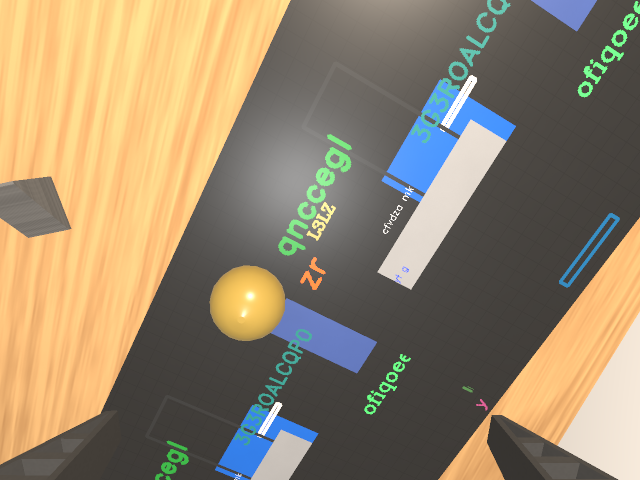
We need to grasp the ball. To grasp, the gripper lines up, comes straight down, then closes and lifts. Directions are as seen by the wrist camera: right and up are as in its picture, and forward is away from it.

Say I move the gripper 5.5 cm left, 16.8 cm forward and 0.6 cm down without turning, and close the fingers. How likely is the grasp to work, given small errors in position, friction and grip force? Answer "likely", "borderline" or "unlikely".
borderline
